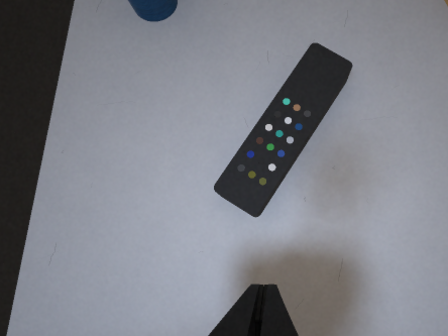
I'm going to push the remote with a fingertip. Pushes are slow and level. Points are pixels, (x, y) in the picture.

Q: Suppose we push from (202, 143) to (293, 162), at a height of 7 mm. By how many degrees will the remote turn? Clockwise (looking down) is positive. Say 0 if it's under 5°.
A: -38
